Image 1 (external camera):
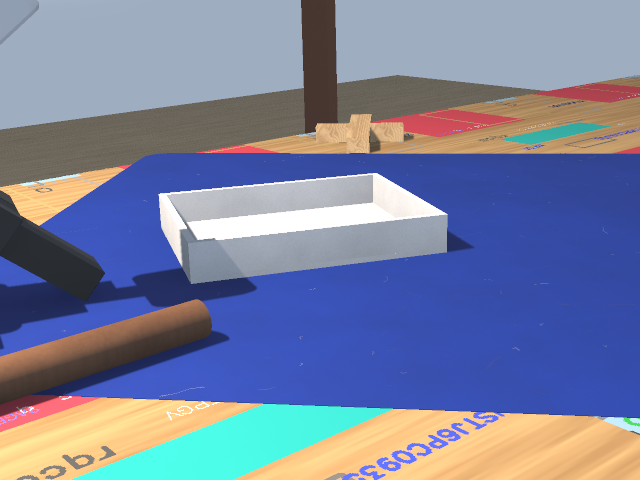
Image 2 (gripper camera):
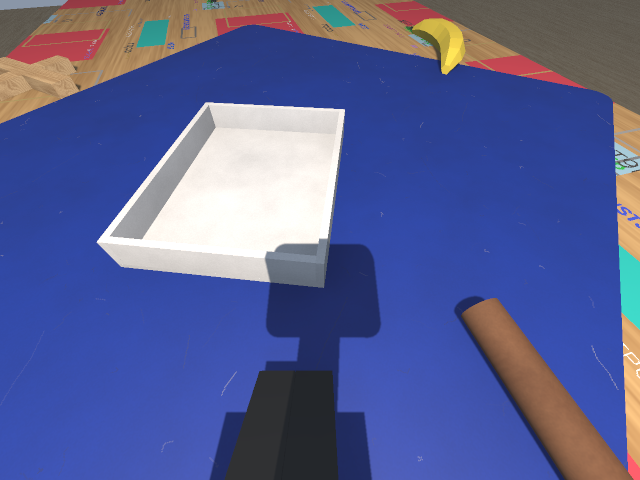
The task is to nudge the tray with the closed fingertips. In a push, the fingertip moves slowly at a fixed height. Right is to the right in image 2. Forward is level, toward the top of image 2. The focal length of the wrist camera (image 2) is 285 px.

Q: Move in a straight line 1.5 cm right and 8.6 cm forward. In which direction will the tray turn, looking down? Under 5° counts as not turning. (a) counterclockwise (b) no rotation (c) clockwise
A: a

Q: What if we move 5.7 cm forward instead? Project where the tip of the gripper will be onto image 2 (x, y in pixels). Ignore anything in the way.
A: (302, 264)

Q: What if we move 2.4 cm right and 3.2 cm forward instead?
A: (353, 309)

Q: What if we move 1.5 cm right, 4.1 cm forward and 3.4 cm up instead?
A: (336, 248)

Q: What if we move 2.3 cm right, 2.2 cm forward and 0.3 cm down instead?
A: (352, 335)
